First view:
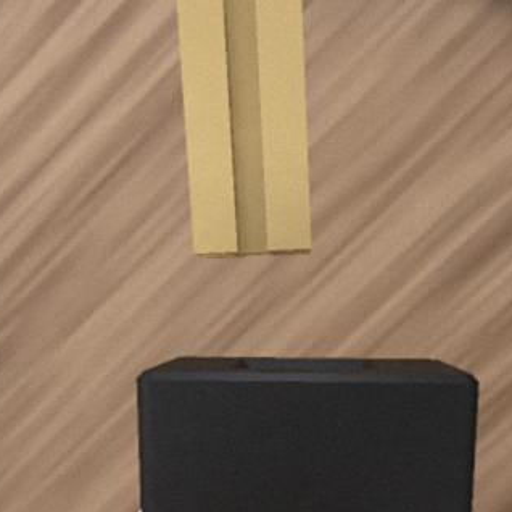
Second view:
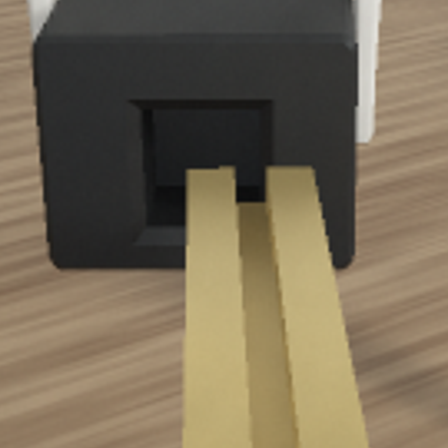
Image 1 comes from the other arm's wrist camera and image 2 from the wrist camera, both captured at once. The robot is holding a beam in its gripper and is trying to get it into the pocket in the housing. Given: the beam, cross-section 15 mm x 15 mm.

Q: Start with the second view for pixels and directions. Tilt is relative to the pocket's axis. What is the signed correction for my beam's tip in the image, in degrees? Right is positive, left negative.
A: 2.9°
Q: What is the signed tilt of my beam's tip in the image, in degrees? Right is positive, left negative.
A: -2.9°
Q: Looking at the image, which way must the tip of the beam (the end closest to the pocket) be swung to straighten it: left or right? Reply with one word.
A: right
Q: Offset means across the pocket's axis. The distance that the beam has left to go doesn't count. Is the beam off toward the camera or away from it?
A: away
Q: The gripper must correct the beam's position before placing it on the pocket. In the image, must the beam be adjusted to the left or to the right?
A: To the left
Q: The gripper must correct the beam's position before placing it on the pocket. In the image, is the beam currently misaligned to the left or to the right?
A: To the right
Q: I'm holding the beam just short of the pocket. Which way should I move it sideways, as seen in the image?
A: Left.
